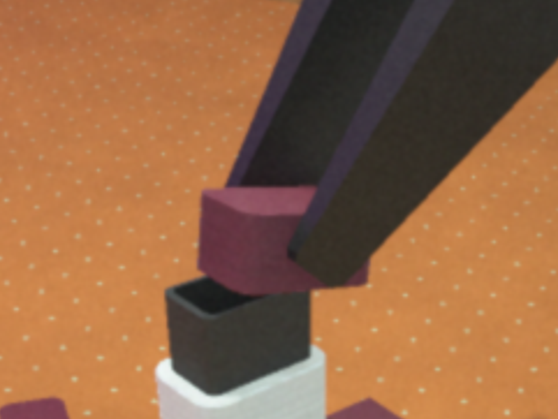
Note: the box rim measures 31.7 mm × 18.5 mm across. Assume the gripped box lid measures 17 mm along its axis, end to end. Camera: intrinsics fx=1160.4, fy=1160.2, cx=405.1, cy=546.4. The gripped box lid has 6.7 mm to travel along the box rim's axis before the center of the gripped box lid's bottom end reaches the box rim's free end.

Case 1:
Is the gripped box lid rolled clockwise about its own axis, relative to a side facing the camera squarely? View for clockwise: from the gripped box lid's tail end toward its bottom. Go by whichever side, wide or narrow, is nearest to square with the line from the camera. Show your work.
Across its bottom, its midline runs from (215, 280) to (346, 271)
Square to the camera, that would run from (203, 266) to (362, 285)
So it's rolled about 35° counterclockwise
=> no
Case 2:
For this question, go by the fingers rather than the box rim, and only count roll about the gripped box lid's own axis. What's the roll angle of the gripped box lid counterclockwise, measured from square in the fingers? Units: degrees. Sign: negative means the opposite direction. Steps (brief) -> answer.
Across its bottom, its midline runs from (215, 280) to (346, 271)
Square in the fingers, that would run from (215, 281) to (346, 271)
So it's rolled about 1° clockwise
=> -1
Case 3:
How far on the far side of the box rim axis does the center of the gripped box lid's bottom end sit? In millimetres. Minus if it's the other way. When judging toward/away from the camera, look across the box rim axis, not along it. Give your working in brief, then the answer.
Bottom at (283, 276), box rim at (238, 285)
Gap along the axis ≈ 6.7 mm
Pushed straight on, it lands at (284, 302)
Its miss has a component of 17.2 px closer to the camera
Scale that way ≈ 2.04 px/mm
Offset = 17.2 / 2.04 = 8.4 mm
=> -8.4
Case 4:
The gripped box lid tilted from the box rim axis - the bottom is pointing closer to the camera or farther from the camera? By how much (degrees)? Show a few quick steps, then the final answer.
Bottom at (283, 276)
10 mm back along its center line: (287, 231)
If it were straight, that would be at (282, 234)
The difference has a component of 3.7 px farther from the camera
At about 1.96 px/mm, that's 3.7 / 1.96 = 1.9 mm
Its tail end leans asin(1.9 / 10) = 11° that way, so its bottom points closer to the camera
=> 11° closer
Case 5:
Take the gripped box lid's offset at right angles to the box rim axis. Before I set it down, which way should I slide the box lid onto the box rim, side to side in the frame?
Left
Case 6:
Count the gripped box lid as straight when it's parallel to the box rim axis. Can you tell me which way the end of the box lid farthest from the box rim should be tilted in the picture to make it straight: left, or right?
Left
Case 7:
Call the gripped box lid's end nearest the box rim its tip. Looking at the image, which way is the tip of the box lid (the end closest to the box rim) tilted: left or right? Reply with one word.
left
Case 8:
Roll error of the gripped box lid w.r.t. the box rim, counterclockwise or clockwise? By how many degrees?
5° clockwise
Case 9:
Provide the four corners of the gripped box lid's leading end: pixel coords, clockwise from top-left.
(188, 266), (319, 257), (376, 285), (243, 296)
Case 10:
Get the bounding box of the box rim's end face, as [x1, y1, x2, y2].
[159, 253, 315, 321]
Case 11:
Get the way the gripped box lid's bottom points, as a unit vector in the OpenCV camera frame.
[-0.14, 0.87, 0.47]
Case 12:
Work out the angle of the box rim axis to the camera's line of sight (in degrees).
63
